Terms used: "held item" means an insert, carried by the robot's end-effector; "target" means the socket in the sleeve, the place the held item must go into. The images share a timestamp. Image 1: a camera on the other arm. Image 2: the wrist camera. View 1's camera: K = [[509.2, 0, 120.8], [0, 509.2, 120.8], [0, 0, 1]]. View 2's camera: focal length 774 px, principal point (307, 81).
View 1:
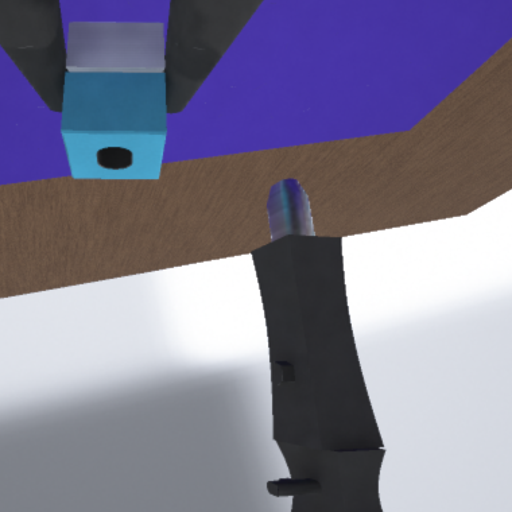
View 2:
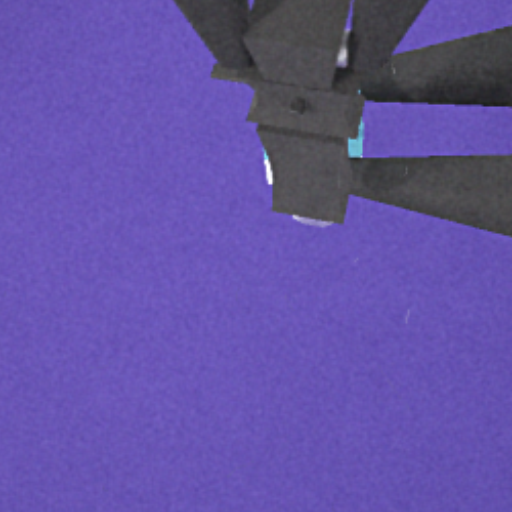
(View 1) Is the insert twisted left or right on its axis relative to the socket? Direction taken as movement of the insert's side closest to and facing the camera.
Right
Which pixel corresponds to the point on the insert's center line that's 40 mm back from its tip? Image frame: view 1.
(325, 443)
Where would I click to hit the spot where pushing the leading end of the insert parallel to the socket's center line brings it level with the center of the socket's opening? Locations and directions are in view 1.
(280, 161)
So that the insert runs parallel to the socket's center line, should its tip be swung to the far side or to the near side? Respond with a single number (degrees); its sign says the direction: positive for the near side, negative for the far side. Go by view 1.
-1
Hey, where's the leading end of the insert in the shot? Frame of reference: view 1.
(284, 184)
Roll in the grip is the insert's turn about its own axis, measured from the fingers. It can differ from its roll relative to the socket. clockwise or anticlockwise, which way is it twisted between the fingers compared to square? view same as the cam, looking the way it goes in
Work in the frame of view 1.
clockwise
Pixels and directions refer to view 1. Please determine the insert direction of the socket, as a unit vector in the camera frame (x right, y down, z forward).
[0.01, -0.89, 0.46]
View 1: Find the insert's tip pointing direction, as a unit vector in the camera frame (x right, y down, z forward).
[-0.01, -0.90, 0.44]
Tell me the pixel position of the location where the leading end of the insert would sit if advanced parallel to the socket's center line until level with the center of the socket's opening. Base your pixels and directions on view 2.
(315, 227)
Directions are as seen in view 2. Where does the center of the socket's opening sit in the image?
(310, 96)
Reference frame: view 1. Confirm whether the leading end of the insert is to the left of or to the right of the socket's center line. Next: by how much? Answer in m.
Right, 0.030 m
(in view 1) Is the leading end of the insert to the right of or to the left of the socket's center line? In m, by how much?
Right, 0.030 m
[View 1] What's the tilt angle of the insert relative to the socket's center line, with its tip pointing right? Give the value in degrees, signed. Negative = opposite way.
-1
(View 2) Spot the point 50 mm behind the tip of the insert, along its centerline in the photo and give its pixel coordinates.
(303, 71)
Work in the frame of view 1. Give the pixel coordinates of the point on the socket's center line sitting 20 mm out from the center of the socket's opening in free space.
(112, 268)
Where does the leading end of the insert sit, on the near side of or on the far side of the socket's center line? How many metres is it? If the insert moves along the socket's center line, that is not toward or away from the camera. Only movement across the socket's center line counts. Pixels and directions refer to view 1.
Far side, 0.005 m
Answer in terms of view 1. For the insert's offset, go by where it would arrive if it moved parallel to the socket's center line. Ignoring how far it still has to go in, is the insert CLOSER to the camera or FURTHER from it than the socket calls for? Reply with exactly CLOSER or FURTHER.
FURTHER
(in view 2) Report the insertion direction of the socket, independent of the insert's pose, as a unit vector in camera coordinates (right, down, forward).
[0.02, 0.57, 0.82]
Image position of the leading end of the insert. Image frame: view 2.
(314, 217)
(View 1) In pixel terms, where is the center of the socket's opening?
(114, 158)
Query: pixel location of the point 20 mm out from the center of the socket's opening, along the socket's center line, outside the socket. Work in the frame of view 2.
(308, 40)
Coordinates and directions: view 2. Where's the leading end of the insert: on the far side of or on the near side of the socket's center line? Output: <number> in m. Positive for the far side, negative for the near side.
-0.031
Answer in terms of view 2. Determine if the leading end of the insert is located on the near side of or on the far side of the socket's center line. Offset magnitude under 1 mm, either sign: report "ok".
Near side
